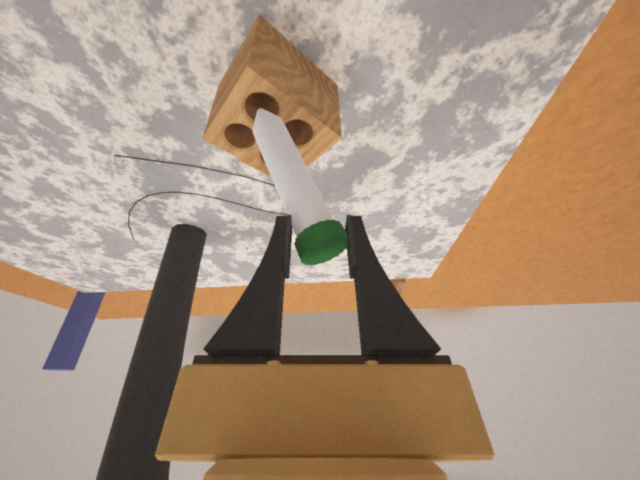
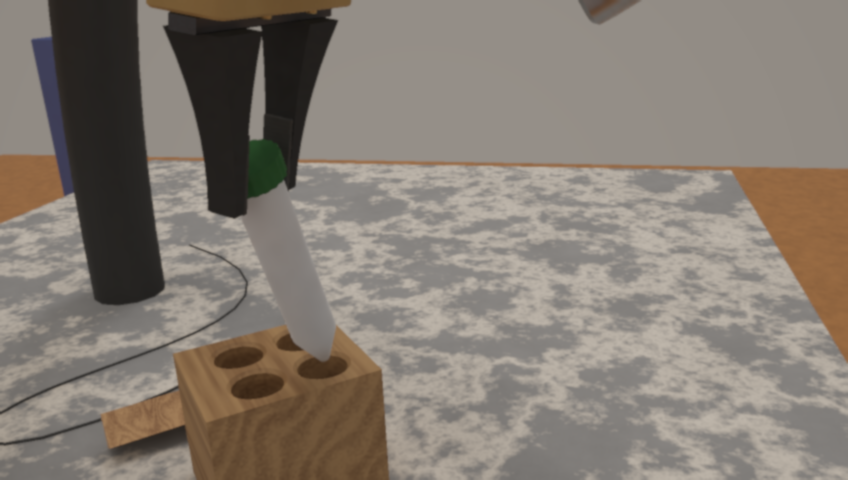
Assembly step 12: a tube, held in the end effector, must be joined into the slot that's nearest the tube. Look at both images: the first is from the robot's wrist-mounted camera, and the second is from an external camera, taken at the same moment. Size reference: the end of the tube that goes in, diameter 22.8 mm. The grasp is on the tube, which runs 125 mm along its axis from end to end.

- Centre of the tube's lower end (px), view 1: (260, 111)
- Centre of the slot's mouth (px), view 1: (261, 110)
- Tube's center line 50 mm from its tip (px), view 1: (281, 156)
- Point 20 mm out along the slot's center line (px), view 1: (259, 127)
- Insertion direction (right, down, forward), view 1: [0.00, -0.86, 0.51]
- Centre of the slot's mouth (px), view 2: (322, 364)
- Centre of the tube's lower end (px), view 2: (324, 357)
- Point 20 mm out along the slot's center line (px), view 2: (318, 329)
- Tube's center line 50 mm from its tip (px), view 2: (297, 288)
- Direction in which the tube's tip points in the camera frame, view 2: [0.17, 0.75, 0.63]
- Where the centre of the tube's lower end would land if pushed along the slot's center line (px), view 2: (325, 364)
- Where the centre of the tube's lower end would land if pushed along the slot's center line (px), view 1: (261, 108)

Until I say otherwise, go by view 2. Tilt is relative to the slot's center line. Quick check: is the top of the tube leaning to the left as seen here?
Yes.

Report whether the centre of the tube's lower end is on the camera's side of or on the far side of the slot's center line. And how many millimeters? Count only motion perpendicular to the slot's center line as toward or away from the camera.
Camera's side, 1 mm

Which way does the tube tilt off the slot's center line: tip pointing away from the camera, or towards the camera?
Away
